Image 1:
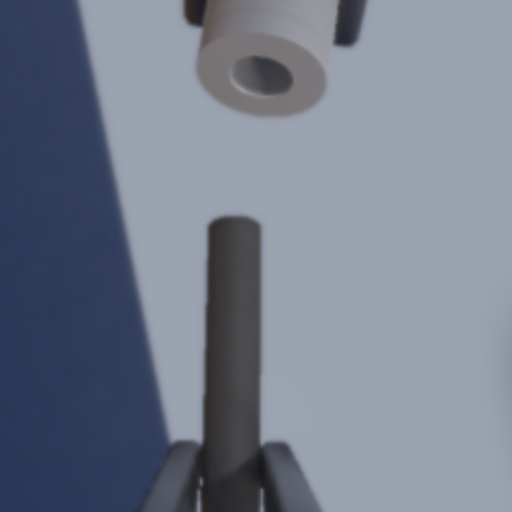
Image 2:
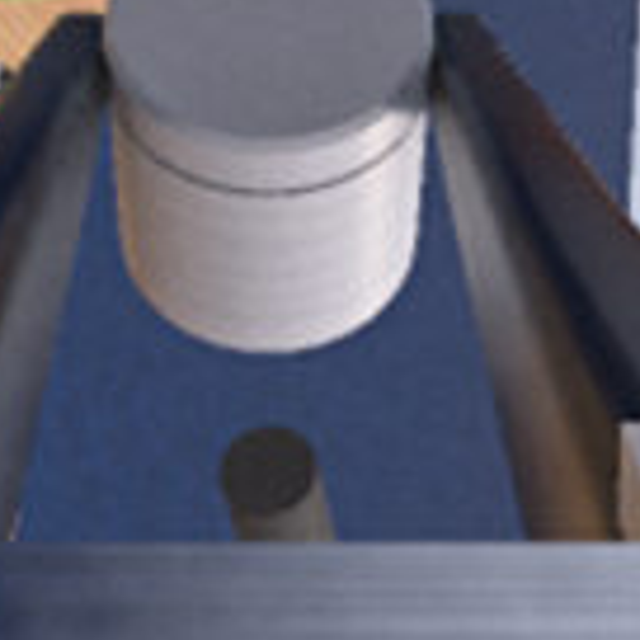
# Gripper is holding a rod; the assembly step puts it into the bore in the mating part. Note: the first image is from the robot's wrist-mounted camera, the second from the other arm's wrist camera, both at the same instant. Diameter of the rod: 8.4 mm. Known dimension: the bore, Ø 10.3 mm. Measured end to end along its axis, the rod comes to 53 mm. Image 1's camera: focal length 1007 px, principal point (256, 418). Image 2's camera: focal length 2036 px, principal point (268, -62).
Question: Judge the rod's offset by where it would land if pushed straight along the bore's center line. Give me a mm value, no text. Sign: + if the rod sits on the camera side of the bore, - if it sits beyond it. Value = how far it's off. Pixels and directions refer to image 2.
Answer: 4

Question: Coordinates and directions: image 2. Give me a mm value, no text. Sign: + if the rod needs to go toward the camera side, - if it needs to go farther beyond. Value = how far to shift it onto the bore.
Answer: -4

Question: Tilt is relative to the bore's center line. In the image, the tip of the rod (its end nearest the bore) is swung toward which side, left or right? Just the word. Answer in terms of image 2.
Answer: left

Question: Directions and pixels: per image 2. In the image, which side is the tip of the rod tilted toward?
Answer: Left
